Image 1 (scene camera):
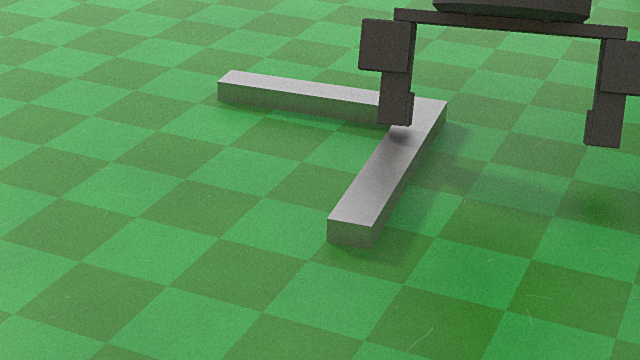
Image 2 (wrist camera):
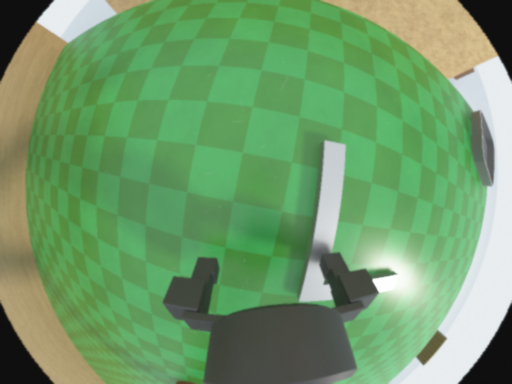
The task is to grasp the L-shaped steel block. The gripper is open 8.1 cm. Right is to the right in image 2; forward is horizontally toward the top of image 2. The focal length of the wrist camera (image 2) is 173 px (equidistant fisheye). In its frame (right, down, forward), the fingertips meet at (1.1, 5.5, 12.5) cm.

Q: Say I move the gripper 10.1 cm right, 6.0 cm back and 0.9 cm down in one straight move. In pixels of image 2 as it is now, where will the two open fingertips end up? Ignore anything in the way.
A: (327, 306) and (387, 289)

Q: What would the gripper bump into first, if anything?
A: The L-shaped steel block

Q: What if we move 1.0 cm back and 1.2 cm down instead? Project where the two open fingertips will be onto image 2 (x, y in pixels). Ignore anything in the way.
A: (222, 266) and (314, 263)

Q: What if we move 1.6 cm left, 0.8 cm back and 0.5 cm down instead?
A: (201, 267) and (298, 267)

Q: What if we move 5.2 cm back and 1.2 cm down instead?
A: (225, 303) and (309, 299)

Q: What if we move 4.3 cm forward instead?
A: (215, 210) and (325, 207)

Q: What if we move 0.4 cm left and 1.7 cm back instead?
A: (216, 280) and (314, 277)
